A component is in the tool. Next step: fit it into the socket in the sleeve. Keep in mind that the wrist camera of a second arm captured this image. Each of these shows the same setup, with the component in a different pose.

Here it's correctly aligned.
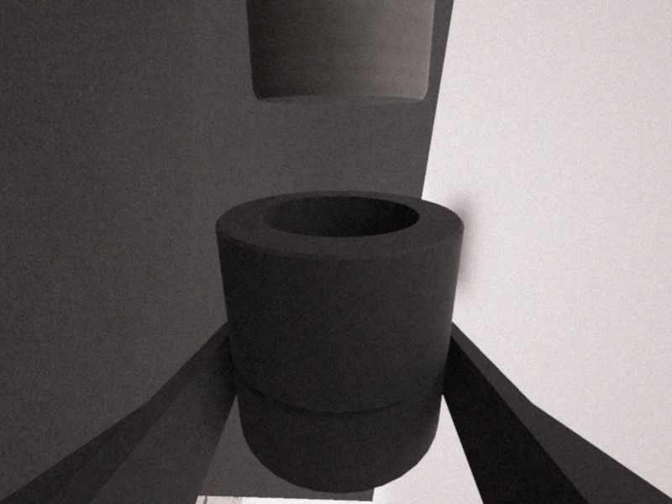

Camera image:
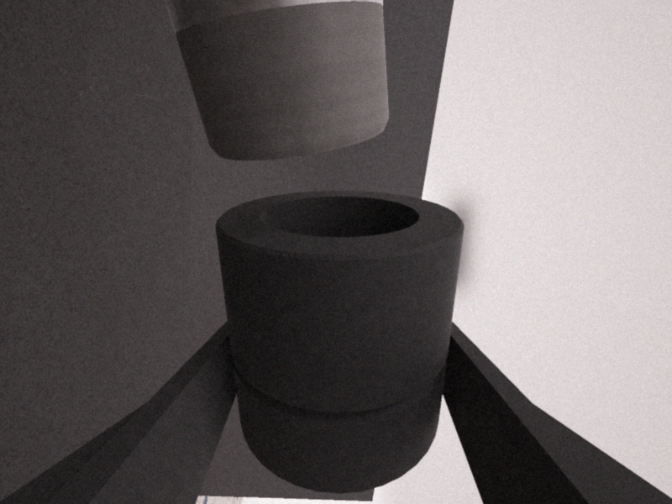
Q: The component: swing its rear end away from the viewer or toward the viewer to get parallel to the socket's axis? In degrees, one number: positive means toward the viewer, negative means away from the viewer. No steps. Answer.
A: -8

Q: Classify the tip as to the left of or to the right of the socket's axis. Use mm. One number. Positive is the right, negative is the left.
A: -4.8

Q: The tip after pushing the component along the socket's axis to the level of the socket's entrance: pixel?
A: [304, 218]

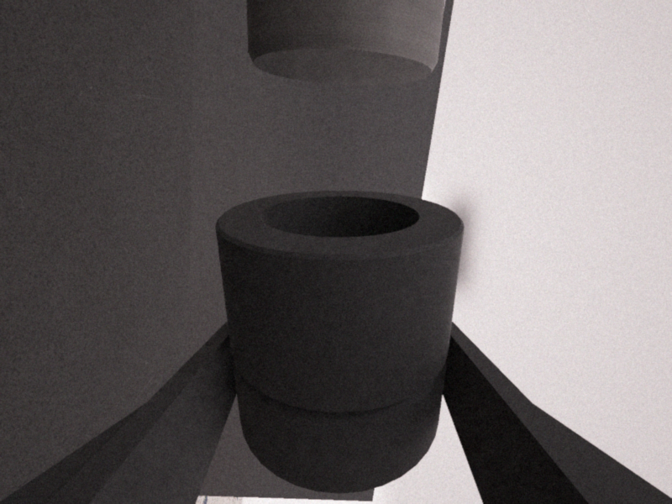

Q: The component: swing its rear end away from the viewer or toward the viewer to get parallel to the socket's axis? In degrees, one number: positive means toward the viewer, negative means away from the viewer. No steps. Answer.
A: +3

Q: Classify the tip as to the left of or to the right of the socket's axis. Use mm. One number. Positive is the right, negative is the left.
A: +0.3

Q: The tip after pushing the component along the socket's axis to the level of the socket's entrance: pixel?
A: [341, 216]

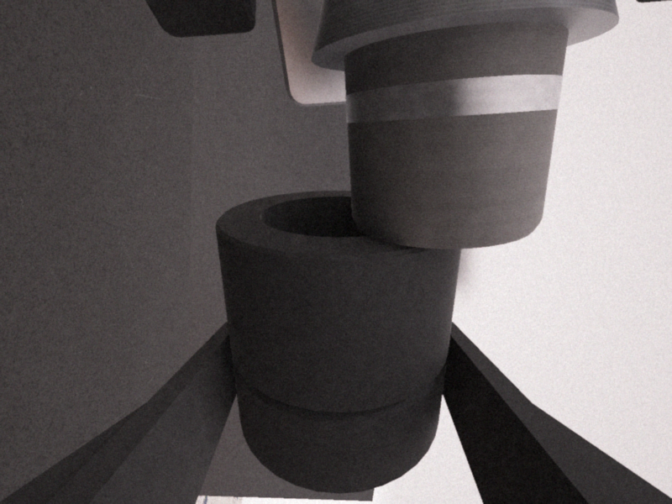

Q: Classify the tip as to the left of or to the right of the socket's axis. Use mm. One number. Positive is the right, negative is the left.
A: +12.9

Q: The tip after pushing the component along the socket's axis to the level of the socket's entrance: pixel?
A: [439, 225]

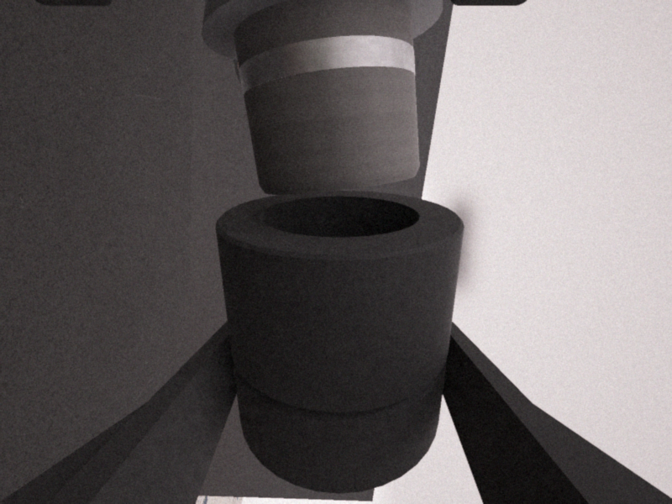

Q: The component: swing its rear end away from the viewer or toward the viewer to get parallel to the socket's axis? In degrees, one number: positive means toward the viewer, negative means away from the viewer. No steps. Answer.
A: +5

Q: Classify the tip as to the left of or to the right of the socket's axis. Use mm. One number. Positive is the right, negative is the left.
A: 0.0

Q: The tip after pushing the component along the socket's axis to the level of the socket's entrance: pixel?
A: [339, 212]

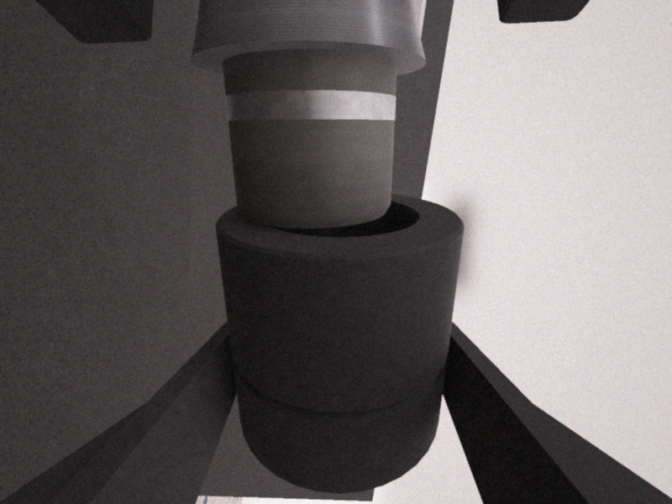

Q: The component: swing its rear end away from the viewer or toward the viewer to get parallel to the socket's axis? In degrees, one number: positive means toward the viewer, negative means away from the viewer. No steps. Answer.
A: +1

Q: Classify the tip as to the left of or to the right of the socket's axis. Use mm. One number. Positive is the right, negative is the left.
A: -3.5

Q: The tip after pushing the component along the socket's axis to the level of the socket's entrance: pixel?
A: [315, 210]
